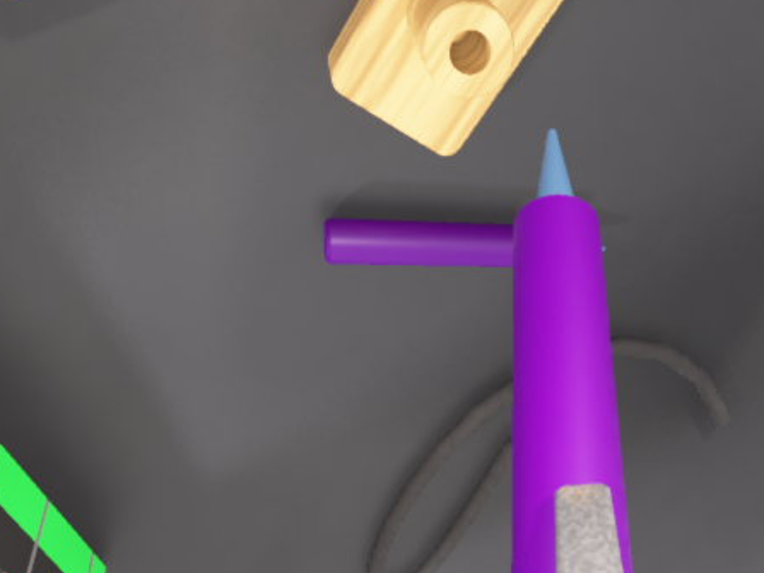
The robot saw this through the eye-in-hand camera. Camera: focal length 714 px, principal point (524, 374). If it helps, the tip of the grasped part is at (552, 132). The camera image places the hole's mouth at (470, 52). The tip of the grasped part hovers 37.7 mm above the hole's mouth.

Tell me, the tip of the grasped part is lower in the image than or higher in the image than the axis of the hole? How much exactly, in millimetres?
lower, 0.6 mm
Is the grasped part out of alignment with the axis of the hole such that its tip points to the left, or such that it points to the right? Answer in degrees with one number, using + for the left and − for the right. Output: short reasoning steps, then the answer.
Tip at (552, 132)
50 mm back along its center line: (563, 400)
If it were straight, that would be at (692, 323)
The difference has a component of 111.2 px to the left
At about 8.58 px/mm, that's 111.2 / 8.58 = 13.0 mm
Its rear end leans asin(13.0 / 50) = 15° that way, so its tip points to the right
=> -15
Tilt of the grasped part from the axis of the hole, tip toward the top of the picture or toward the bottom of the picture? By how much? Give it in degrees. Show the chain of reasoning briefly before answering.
Tip at (552, 132)
50 mm back along its center line: (563, 400)
If it were straight, that would be at (692, 323)
The difference has a component of 72.8 px toward the bottom of the picture
At about 6.83 px/mm, that's 72.8 / 6.83 = 10.7 mm
Its rear end leans asin(10.7 / 50) = 12° that way, so its tip points toward the top of the picture
=> up, 12°
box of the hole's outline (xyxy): [449, 29, 491, 74]
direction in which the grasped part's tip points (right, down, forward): [-0.01, -0.81, 0.58]
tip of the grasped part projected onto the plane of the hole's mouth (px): (494, 53)
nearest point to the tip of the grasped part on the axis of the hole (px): (523, 132)
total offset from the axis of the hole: 4.7 mm
